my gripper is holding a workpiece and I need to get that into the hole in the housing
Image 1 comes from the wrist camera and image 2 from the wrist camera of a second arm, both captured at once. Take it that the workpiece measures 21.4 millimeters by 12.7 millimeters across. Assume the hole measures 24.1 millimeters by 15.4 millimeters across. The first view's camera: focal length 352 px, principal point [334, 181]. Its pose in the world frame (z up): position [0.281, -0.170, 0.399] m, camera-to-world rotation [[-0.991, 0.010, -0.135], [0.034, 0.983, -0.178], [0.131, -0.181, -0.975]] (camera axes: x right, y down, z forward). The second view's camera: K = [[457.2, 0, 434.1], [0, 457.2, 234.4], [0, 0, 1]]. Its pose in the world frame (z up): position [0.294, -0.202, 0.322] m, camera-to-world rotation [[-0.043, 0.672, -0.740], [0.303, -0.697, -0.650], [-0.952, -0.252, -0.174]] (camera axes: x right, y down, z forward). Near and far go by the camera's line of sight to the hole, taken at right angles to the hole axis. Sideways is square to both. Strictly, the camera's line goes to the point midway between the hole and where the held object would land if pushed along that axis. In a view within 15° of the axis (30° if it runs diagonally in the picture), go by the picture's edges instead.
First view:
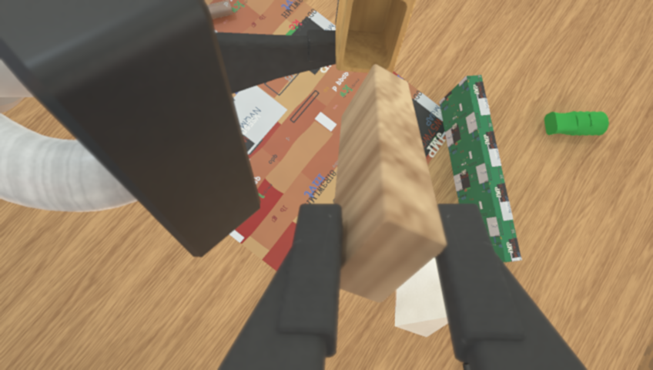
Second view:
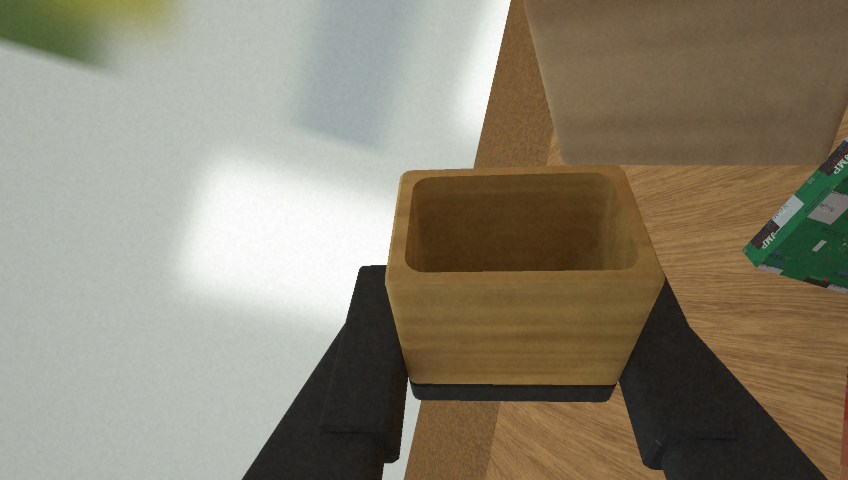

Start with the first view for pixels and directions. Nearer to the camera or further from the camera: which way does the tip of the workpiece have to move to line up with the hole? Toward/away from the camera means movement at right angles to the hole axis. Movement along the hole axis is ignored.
Nearer
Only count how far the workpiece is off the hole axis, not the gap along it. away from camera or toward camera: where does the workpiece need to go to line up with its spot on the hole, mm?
toward camera, 16.2 mm
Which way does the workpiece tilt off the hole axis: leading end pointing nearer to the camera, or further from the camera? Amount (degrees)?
18° further
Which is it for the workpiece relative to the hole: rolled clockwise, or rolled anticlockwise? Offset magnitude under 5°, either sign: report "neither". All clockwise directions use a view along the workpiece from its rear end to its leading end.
Clockwise
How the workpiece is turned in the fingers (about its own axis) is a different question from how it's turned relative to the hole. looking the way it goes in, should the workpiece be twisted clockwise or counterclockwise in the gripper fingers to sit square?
counterclockwise
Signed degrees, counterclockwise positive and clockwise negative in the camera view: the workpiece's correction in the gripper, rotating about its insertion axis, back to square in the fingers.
31°
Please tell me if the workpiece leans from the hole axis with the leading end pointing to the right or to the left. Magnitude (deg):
1° right
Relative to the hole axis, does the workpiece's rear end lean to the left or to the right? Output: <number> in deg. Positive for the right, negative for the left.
-1
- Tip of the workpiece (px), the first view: [373, 100]
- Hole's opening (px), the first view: [372, 36]
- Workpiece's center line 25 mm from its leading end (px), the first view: [375, 143]
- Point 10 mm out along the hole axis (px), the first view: [375, 58]
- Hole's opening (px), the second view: [515, 217]
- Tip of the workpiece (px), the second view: [683, 119]
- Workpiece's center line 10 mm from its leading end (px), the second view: [686, 26]
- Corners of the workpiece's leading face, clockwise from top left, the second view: [584, 85], [820, 66], [828, 168], [560, 166]
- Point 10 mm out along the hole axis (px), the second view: [520, 144]
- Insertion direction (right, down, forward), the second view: [0.07, 0.69, 0.72]
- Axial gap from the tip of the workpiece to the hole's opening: 10.1 mm
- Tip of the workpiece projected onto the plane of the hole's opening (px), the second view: [655, 196]
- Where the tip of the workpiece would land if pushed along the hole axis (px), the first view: [371, 79]
